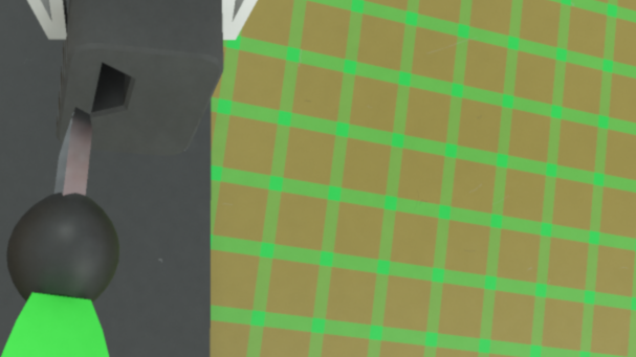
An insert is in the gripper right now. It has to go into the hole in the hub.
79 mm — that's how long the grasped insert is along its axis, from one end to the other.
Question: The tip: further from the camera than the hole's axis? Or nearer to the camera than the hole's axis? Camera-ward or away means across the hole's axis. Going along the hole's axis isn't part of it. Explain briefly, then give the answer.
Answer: Tip at x=78, y=122, hole at x=111, y=93
Gap along the axis ≈ 7.9 mm
Pushed straight in, it lands at x=81, y=85
Its miss has a component of 6.2 px nearer to the camera
Scale that way ≈ 2.59 px/mm
Offset = 6.2 / 2.59 = 2.4 mm
Answer: nearer
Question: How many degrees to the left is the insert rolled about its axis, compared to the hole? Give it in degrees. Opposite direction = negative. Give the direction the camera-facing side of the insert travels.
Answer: -4
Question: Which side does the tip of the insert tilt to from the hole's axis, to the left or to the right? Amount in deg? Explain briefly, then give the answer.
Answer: Tip at x=78, y=122
30 mm back along its center line: x=59, y=282
If it were straight, that would be at x=67, y=281
The difference has a component of 7.7 px to the left
At about 6.01 px/mm, that's 7.7 / 6.01 = 1.3 mm
Its rear end leans asin(1.3 / 30) = 2° that way, so its tip points to the right
Answer: 2° right
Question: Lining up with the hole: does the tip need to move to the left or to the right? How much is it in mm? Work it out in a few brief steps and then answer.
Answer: Tip at x=78, y=122, hole at x=111, y=93
Gap along the axis ≈ 7.9 mm
Pushed straight in, it lands at x=81, y=85
Its miss has a component of 31.1 px to the left
Scale that way ≈ 5.27 px/mm
Offset = 31.1 / 5.27 = 5.9 mm
Answer: 5.9 mm right
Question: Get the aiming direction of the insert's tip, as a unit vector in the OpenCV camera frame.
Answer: [0.06, -0.87, 0.50]
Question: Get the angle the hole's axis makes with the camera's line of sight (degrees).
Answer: 61
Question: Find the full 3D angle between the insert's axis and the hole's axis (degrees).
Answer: 3
